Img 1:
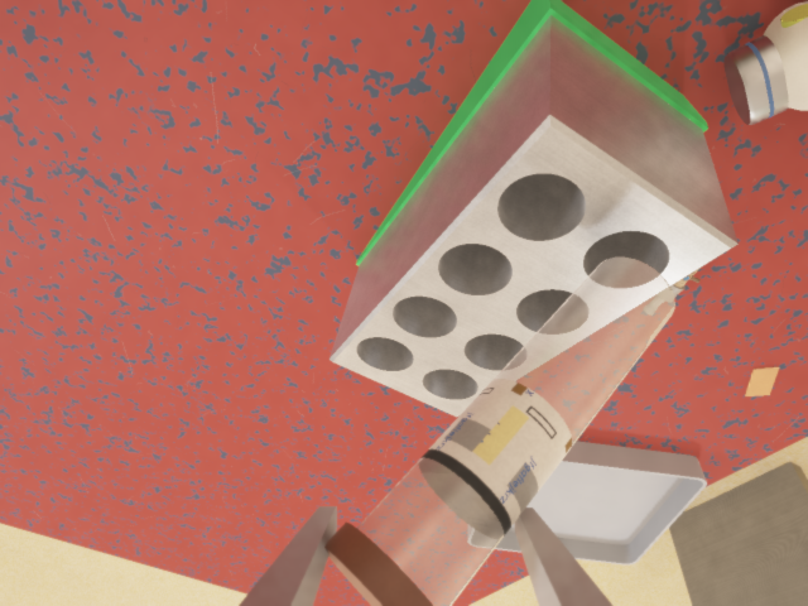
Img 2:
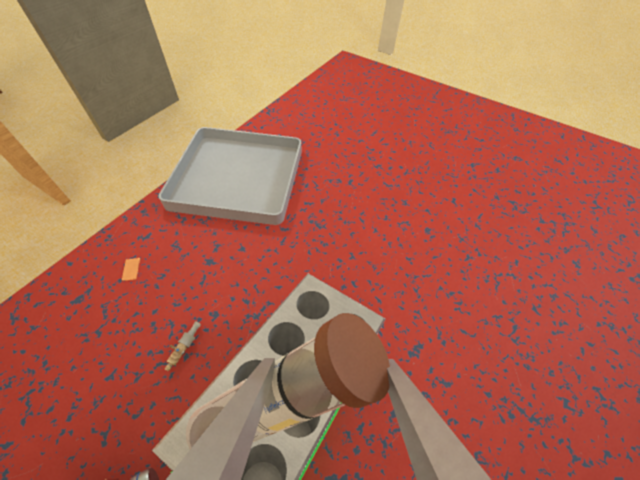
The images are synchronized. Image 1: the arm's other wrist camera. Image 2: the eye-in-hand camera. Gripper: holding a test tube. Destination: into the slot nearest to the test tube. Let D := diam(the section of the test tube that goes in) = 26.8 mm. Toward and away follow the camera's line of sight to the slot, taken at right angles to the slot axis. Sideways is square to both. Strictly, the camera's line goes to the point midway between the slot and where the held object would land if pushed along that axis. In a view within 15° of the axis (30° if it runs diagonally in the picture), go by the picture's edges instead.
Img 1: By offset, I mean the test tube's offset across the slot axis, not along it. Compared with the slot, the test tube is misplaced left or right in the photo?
Right
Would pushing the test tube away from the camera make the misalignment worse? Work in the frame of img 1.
No
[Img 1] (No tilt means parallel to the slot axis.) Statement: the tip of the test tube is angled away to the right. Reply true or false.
true
